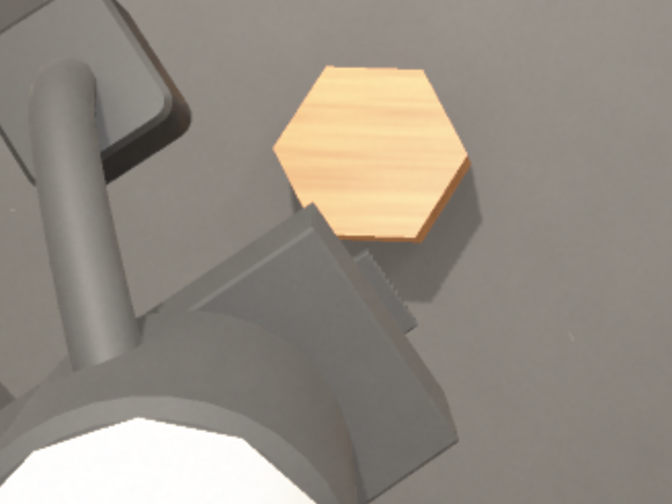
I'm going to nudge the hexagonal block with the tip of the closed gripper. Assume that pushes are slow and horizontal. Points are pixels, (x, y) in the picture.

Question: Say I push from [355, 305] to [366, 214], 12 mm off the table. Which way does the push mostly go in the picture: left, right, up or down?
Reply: up

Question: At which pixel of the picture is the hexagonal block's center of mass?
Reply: [374, 156]

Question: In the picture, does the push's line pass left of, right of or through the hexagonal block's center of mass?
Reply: Through it

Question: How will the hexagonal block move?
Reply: It slides along with almost no turn.
